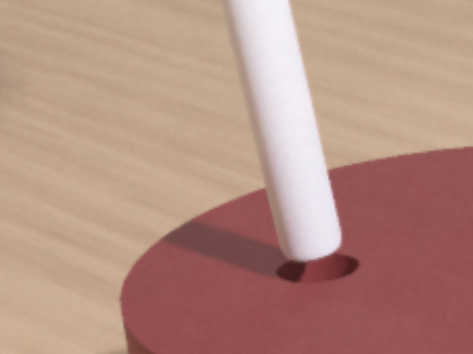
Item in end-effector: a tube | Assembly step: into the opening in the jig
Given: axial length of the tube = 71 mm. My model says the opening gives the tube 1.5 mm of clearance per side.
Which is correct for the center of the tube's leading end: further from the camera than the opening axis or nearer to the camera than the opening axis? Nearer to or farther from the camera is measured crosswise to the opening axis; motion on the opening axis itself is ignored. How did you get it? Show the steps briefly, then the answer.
Tip at x=312, y=248, opening at x=318, y=268
Gap along the axis ≈ 4.0 mm
Pushed straight in, it lands at x=316, y=277
Its miss has a component of 9.2 px nearer to the camera
Scale that way ≈ 2.57 px/mm
Offset = 9.2 / 2.57 = 3.6 mm
Answer: Nearer
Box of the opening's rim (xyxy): [276, 253, 359, 283]
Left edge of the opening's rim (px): x=276, y=272
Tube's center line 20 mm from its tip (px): x=278, y=103
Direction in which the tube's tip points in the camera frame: [0.19, 0.85, 0.50]
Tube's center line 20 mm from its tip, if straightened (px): x=295, y=99
